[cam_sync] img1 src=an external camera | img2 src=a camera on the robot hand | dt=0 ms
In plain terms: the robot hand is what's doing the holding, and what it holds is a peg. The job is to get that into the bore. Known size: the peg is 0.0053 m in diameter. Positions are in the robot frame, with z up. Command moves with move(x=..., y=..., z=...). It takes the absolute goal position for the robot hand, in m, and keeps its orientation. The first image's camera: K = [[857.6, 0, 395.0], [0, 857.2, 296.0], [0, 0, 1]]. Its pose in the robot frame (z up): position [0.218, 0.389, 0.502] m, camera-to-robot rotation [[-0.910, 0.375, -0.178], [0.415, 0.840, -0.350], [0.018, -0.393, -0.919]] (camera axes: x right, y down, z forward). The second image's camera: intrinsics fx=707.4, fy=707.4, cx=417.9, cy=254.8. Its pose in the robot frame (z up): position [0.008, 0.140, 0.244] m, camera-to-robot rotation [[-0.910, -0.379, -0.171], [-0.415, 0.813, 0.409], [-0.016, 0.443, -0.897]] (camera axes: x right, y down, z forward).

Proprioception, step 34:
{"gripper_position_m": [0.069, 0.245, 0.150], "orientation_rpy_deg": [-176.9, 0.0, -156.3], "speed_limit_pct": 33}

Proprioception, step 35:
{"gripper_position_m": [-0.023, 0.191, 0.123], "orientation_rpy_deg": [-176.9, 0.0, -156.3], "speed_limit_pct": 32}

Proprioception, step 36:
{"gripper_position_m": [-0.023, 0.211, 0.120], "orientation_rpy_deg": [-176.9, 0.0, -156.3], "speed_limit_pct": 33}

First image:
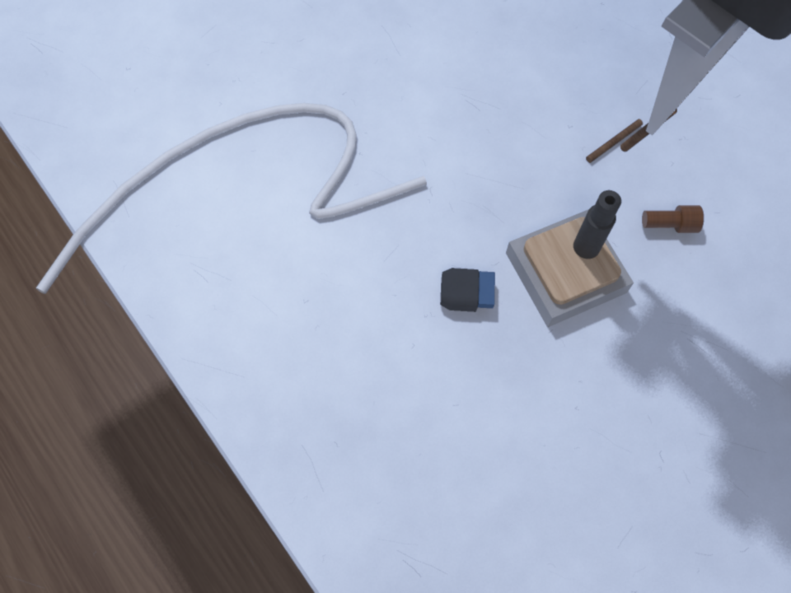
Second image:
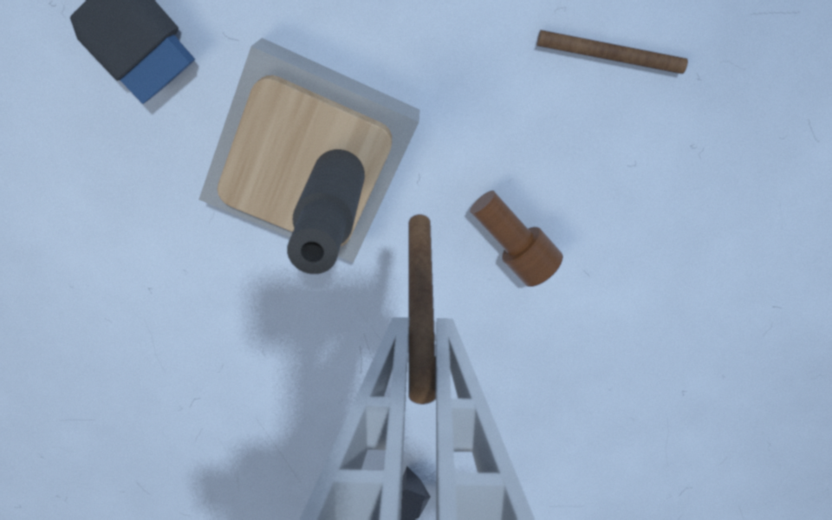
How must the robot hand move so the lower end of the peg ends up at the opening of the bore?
move(x=-0.003, y=0.234, z=0.111)

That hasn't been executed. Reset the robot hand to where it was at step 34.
move(x=0.069, y=0.245, z=0.150)
